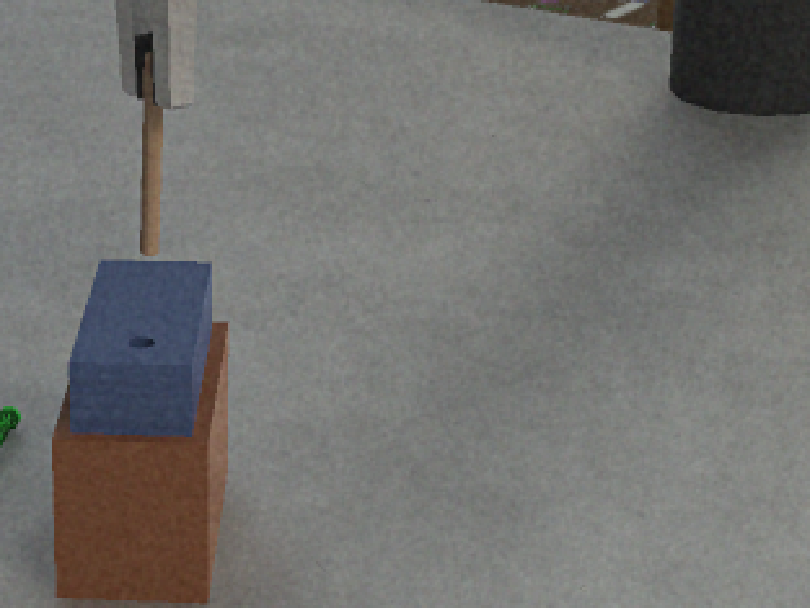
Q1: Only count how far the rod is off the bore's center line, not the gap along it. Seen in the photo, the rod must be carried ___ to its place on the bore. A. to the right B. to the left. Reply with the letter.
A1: B
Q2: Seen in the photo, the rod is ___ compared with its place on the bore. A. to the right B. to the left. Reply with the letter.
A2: A
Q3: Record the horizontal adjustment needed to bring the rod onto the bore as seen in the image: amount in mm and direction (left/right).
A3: 2.3 mm left
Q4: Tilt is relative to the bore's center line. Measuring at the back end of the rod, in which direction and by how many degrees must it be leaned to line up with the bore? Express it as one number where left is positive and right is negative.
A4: +2°
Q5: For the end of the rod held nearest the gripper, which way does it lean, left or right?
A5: right
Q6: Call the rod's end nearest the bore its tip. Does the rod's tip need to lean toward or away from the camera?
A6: It needs to lean toward the camera.
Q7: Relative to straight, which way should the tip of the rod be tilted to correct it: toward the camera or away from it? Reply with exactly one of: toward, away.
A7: toward
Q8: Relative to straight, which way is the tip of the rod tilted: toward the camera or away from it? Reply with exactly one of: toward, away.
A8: away
